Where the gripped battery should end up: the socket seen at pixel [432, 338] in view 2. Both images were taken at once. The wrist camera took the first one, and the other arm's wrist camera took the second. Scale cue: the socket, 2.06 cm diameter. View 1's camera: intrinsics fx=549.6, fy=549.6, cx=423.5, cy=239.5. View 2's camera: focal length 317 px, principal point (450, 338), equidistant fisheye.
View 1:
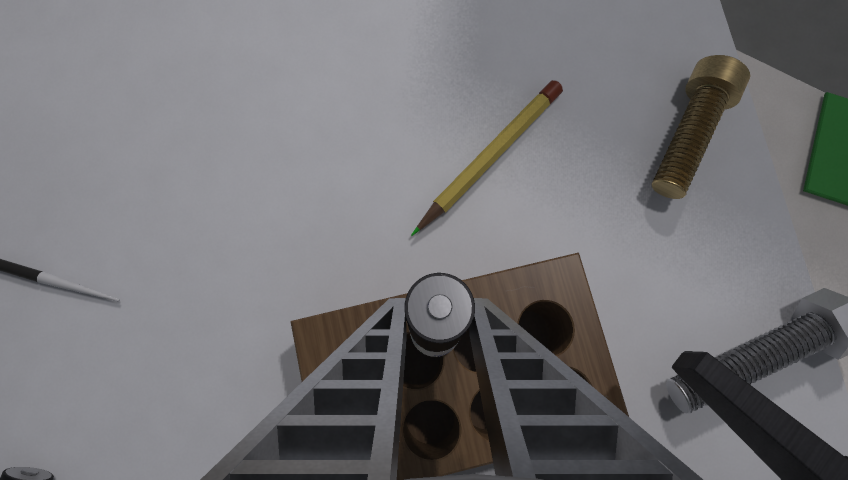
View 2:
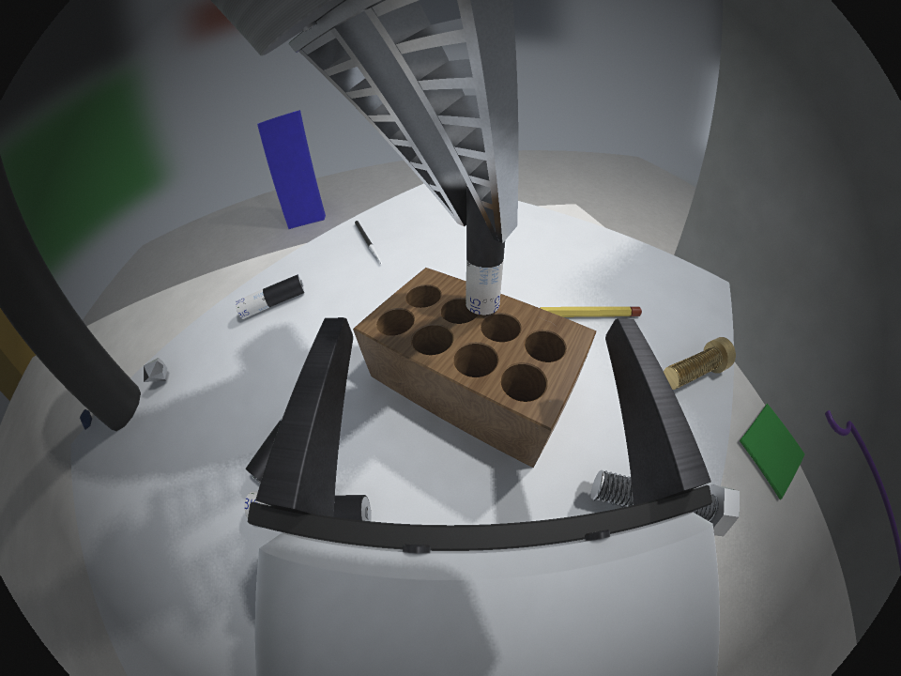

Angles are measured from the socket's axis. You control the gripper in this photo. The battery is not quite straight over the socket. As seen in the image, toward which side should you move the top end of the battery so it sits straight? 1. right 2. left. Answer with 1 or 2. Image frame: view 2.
2
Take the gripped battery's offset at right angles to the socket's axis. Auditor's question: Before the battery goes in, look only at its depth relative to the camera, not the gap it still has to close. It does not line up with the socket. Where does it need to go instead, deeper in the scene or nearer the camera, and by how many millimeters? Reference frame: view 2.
Nearer the camera, 22 mm
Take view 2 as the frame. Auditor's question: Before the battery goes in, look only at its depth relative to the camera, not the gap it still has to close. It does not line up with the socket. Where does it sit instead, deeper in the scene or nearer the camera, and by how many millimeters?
Deeper in the scene, 22 mm
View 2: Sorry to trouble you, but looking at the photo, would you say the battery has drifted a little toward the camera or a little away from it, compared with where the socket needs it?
away
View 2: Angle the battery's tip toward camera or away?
away
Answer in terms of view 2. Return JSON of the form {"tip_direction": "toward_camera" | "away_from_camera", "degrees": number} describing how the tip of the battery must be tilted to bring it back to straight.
{"tip_direction": "away_from_camera", "degrees": 2}
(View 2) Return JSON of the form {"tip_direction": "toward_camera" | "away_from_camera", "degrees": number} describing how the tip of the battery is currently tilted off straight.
{"tip_direction": "toward_camera", "degrees": 2}
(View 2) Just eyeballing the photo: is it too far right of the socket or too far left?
It's too far right.
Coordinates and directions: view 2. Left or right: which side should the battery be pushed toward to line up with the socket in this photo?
left
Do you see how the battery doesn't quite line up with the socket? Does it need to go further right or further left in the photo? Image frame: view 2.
It needs to go further left.
